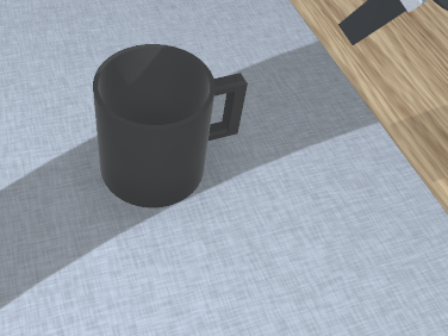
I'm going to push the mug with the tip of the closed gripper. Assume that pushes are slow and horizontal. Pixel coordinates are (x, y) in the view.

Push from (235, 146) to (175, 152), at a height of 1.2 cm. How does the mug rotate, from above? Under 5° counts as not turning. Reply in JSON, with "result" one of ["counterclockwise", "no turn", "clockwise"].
{"result": "no turn"}
